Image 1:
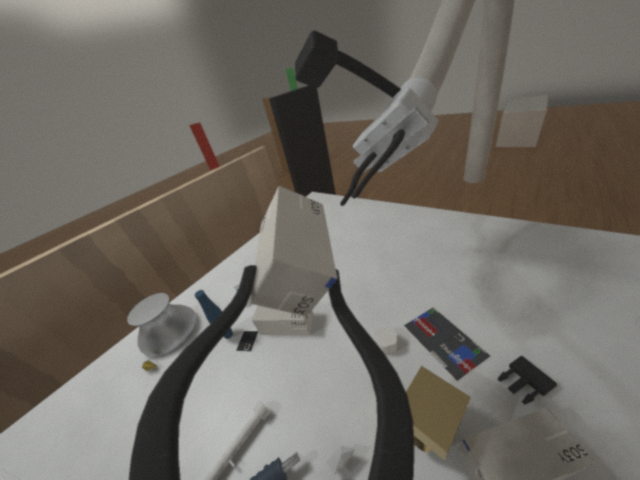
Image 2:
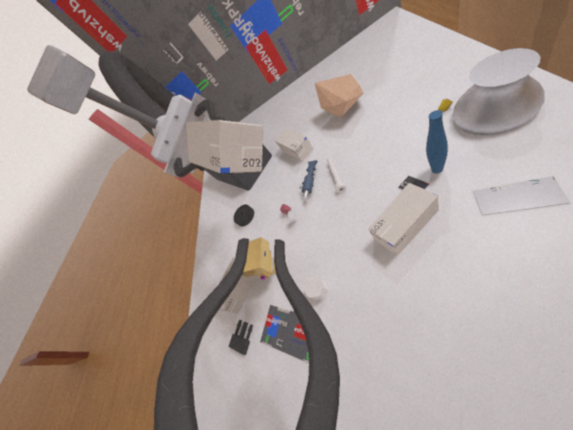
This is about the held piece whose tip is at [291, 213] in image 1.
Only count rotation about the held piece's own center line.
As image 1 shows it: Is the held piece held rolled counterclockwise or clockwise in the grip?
clockwise

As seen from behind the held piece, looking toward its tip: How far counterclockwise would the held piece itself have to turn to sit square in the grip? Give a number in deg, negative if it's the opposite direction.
24

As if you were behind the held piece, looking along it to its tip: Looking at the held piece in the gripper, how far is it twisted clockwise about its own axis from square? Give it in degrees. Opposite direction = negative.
24

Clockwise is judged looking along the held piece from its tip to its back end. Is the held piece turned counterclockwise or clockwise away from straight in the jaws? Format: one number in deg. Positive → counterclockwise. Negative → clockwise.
24

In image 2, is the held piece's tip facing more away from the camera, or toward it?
toward

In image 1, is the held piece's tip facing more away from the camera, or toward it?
away
